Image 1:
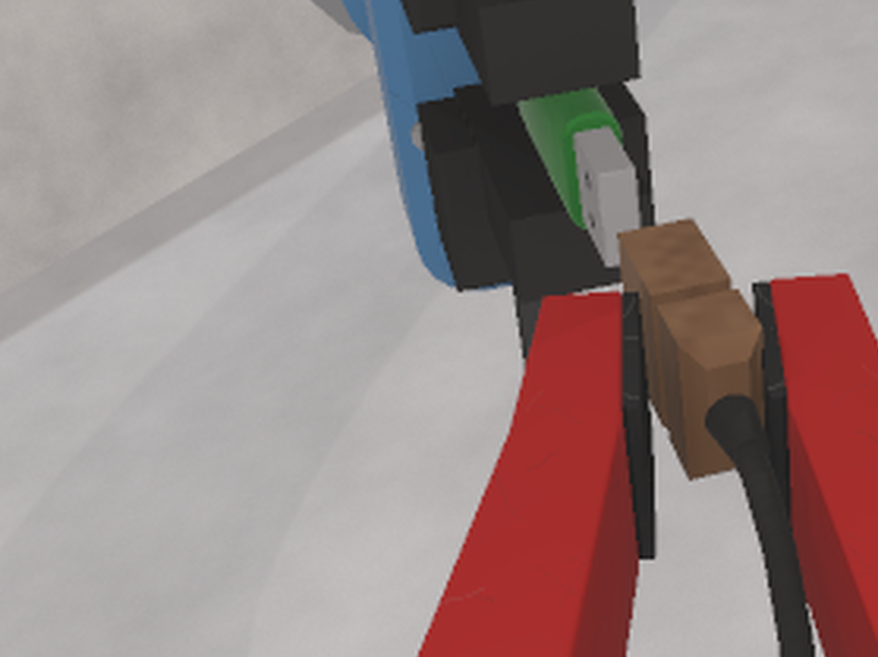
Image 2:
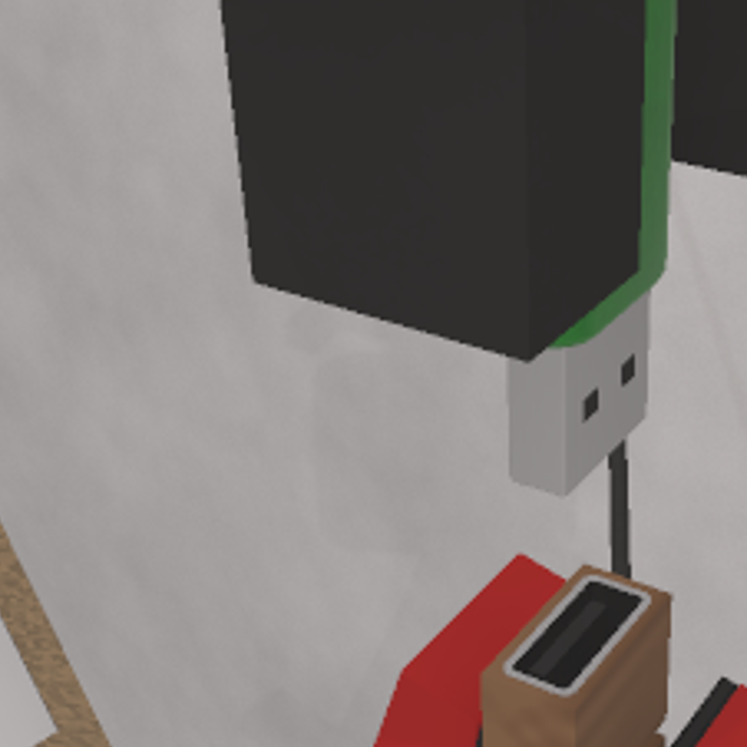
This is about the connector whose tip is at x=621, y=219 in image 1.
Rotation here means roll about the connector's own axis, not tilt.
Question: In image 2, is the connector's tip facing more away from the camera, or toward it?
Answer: Away
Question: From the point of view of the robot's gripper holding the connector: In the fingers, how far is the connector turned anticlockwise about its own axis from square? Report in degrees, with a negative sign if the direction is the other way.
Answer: 0
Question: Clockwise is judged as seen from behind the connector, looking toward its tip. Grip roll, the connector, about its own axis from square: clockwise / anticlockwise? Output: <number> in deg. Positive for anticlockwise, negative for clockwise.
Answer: 0
